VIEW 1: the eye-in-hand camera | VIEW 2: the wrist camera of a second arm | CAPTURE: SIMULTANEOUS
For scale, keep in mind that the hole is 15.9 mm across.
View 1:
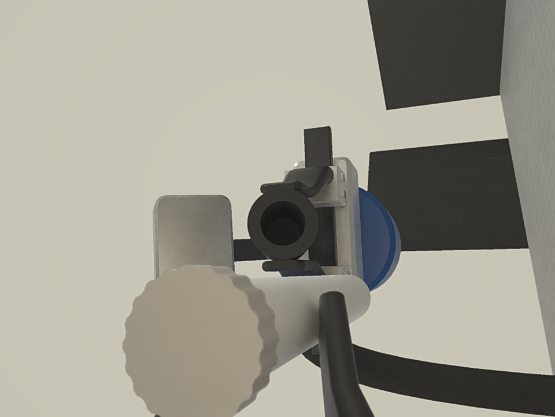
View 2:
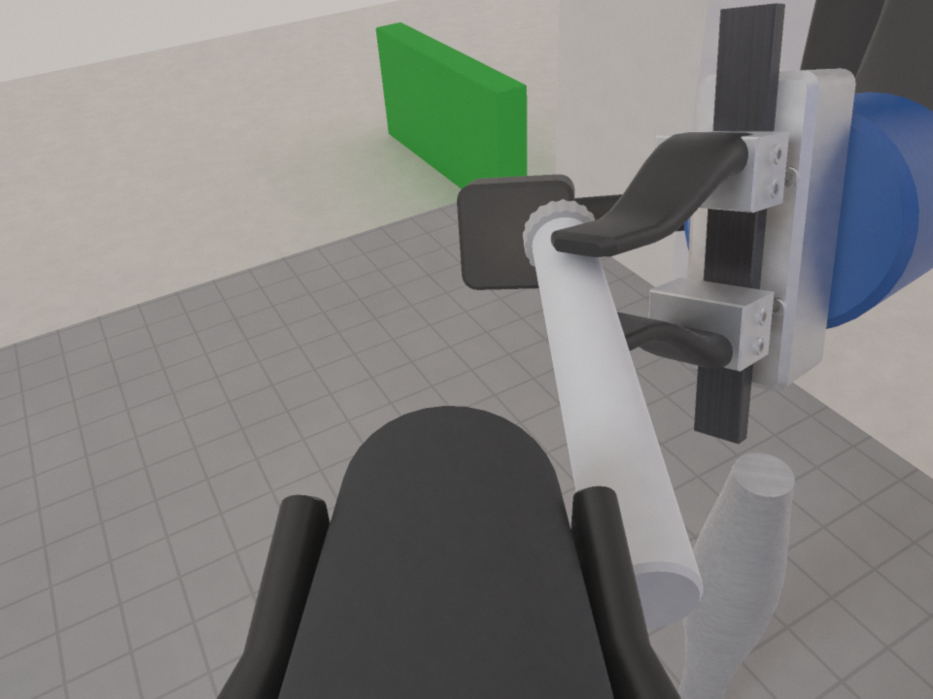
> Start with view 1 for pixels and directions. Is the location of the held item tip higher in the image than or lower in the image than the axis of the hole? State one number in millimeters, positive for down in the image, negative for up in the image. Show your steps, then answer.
Tip at (348, 297), hole at (282, 223)
Gap along the axis ≈ 8.7 mm
Pushed straight in, it lands at (345, 295)
Its miss has a component of 72.8 px down in the image
Scale that way ≈ 2.91 px/mm
Offset = 72.8 / 2.91 = 25.0 mm
So: 25.0

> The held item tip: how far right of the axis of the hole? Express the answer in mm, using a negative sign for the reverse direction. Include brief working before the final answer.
Tip at (348, 297), hole at (282, 223)
Gap along the axis ≈ 8.7 mm
Pushed straight in, it lands at (345, 295)
Its miss has a component of 61.4 px right
Scale that way ≈ 2.9 px/mm
Offset = 61.4 / 2.9 = 21.2 mm
So: 21.2

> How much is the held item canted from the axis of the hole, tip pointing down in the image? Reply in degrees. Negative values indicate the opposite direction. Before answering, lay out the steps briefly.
Tip at (348, 297)
50 mm back along its center line: (307, 309)
If it were straight, that would be at (381, 308)
The difference has a component of 2.2 px down in the image
At about 4.78 px/mm, that's 2.2 / 4.78 = 0.5 mm
Its rear end leans asin(0.5 / 50) = 1° that way, so its tip points up in the image
So: -1

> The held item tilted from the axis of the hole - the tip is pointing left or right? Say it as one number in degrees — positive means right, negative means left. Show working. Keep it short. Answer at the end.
Tip at (348, 297)
50 mm back along its center line: (307, 309)
If it were straight, that would be at (381, 308)
The difference has a component of 72.1 px left
At about 4.68 px/mm, that's 72.1 / 4.68 = 15.4 mm
Its rear end leans asin(15.4 / 50) = 18° that way, so its tip points right
So: 18
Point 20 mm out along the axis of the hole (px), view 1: (282, 215)
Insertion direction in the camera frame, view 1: [0.03, 0.16, 0.99]
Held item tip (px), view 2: (650, 601)
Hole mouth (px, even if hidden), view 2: (450, 507)
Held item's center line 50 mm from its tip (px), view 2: (592, 365)
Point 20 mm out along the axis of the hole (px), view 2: (452, 430)
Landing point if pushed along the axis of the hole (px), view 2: (667, 647)
